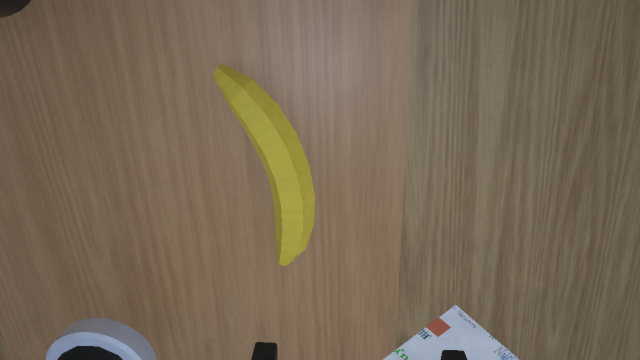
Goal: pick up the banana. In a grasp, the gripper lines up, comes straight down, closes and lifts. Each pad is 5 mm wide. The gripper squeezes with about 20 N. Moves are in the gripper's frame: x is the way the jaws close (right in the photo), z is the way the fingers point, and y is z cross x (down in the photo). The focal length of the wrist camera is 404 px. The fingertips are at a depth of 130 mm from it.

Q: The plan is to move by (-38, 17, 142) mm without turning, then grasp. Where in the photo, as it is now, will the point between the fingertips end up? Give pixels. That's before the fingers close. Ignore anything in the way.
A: (289, 207)

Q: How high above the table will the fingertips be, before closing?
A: 31 mm

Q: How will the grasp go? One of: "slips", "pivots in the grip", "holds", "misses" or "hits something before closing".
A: misses

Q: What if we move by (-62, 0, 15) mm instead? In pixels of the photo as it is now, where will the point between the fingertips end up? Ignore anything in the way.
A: (184, 315)
